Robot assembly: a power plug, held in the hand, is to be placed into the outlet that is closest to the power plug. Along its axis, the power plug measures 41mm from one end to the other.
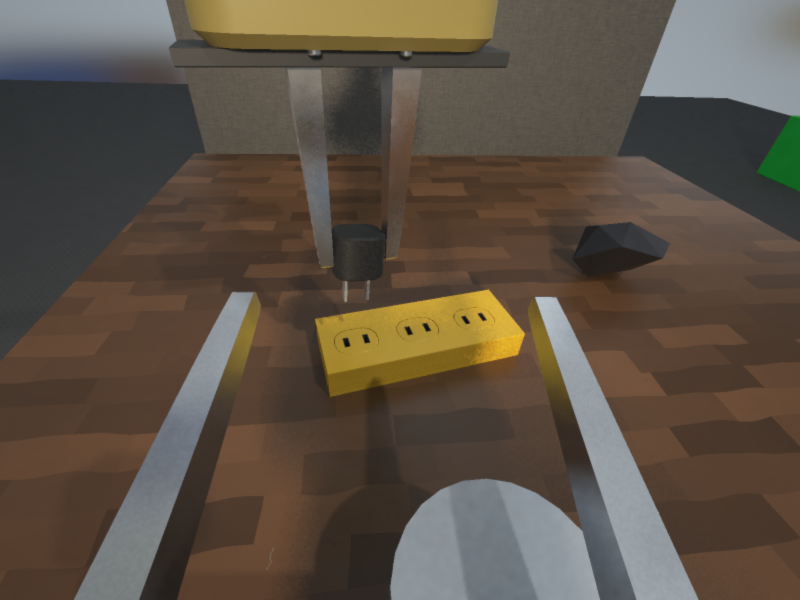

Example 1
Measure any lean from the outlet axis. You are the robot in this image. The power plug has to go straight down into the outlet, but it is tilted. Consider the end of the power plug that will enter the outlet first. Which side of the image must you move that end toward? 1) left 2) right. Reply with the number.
2
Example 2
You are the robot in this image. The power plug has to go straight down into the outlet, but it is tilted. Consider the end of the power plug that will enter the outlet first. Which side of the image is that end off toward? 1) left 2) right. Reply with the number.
1
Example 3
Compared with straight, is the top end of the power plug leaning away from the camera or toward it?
Away
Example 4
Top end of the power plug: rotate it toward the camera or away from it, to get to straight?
Toward
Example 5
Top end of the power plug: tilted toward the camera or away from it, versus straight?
Away
